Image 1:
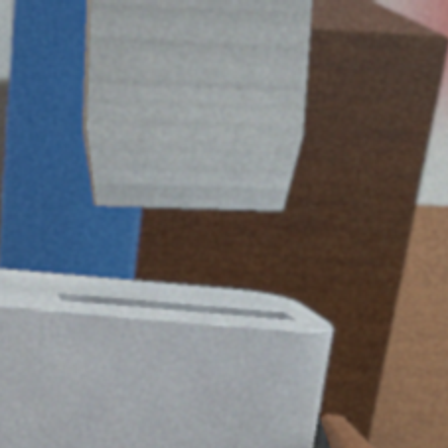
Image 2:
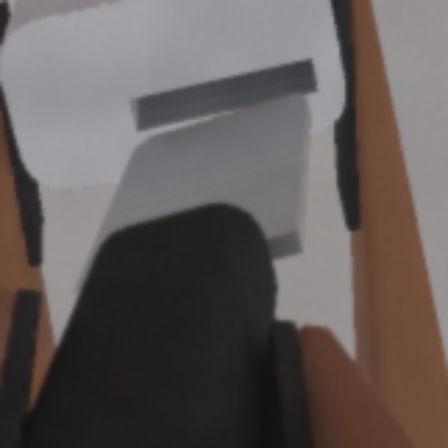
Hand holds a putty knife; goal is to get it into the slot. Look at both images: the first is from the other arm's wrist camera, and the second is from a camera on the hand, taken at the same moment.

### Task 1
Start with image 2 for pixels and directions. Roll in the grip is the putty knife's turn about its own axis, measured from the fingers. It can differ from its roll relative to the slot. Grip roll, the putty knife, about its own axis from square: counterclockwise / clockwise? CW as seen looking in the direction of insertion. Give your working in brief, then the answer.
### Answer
Across its tip, its midline runs from (152, 139) to (299, 96)
Square in the fingers, that would run from (149, 107) to (301, 129)
So it's rolled about 25° counterclockwise
Answer: counterclockwise
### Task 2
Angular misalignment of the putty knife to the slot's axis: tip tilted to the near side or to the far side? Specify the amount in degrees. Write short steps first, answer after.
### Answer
If it were straight, the putty knife would be seen about 18° from end-on
It's seen about 13° from end-on
Its back end leans 18 - 13 = 5° to the near side, so its tip points to the far side
Answer: far side, 5 degrees
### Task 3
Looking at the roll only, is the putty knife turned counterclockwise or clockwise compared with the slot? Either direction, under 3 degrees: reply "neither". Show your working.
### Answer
Across its tip, its midline runs from (152, 139) to (299, 96)
Matched to the slot, that would run from (151, 133) to (301, 103)
So it's rolled about 5° counterclockwise
Answer: counterclockwise
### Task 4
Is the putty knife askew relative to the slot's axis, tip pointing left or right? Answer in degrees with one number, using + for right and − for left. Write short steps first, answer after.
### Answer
Tip at (225, 118)
50 mm back along its center line: (200, 217)
If it were straight, that would be at (236, 252)
The difference has a component of 33.1 px left
At about 8.88 px/mm, that's 33.1 / 8.88 = 3.7 mm
Its back end leans asin(3.7 / 50) = 4° that way, so its tip points right
Answer: 4
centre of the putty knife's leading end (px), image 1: (189, 207)
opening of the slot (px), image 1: (176, 306)
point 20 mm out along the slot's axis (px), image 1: (200, 123)
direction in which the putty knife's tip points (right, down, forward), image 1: [-0.03, 0.98, 0.21]
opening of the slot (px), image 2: (223, 95)
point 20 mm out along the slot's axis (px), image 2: (227, 139)
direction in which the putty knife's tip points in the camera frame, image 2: [0.15, -0.39, 0.91]
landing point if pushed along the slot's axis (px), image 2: (223, 95)
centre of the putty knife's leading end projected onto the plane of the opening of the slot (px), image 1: (175, 306)
